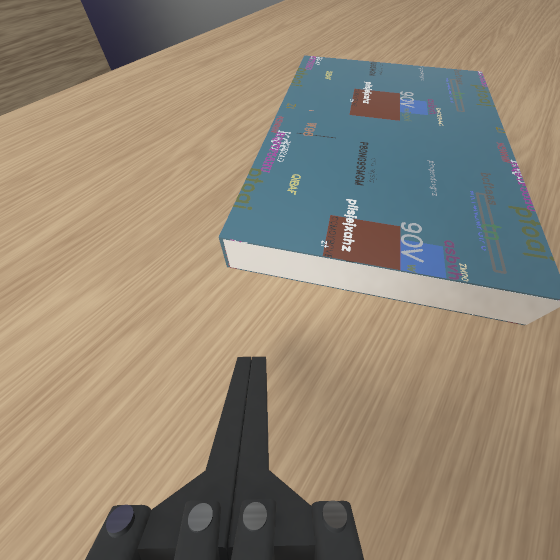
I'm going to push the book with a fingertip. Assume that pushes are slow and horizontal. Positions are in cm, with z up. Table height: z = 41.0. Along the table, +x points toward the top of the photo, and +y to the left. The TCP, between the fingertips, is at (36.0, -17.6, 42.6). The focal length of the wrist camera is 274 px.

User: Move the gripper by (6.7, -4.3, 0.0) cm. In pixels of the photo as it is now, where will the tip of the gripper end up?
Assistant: (343, 234)

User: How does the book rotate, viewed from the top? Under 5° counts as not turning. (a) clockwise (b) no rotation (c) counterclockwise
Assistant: b

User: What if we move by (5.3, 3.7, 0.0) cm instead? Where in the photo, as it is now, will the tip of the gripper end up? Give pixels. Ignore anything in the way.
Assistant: (181, 256)
